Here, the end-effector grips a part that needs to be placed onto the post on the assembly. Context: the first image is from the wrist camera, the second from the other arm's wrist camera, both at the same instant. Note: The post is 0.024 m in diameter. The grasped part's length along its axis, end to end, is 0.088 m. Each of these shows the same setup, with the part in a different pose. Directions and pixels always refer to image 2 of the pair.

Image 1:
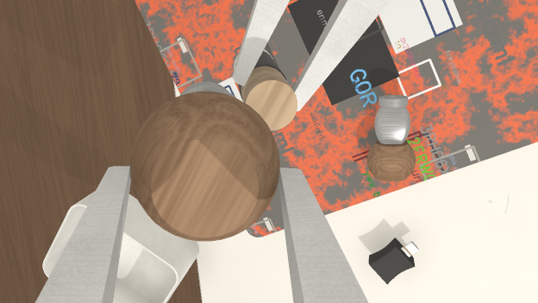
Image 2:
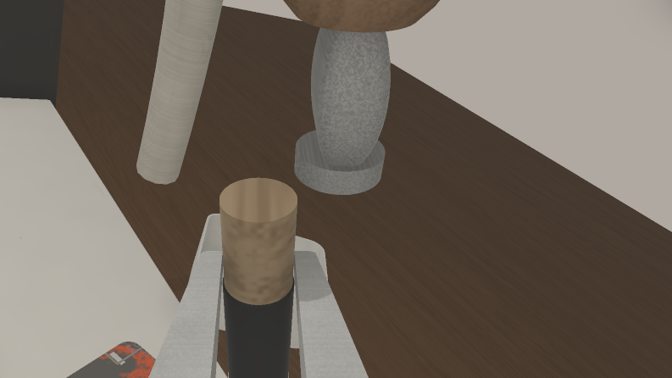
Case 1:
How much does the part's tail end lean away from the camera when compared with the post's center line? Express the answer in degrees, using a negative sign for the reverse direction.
0
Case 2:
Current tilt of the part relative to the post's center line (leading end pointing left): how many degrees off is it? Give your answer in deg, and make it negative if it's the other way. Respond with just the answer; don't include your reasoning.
0
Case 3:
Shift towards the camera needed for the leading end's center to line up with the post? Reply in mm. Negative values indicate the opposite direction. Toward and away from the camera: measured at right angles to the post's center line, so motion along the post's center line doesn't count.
18
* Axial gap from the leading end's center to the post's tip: 0 mm

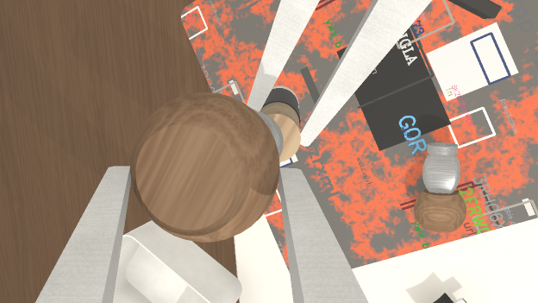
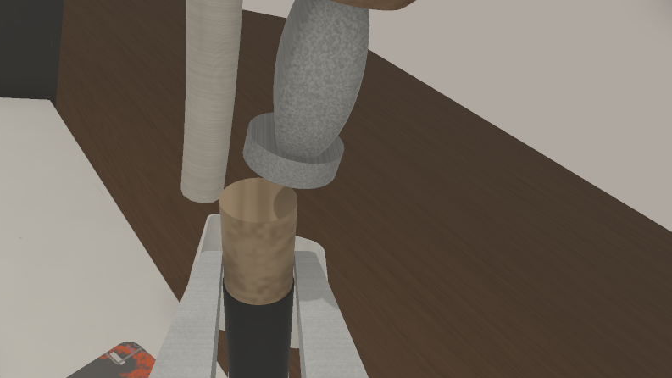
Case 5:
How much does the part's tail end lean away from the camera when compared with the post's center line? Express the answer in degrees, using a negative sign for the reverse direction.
0
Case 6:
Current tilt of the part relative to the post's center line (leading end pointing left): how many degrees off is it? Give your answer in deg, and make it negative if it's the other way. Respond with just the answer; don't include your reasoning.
12
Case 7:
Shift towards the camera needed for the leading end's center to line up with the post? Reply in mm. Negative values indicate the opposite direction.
4
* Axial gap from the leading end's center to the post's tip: 11 mm

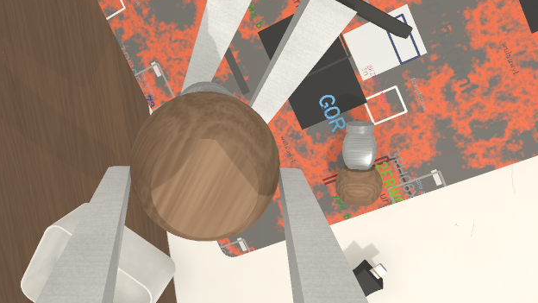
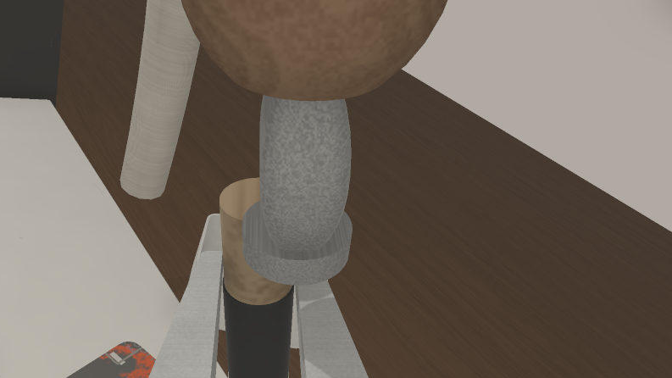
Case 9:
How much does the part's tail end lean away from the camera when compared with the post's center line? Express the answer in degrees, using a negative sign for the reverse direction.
0
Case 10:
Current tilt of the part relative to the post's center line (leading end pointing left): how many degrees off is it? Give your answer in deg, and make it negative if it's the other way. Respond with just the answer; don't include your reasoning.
0
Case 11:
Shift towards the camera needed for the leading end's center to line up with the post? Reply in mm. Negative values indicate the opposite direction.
-24
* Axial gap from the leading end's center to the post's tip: 0 mm
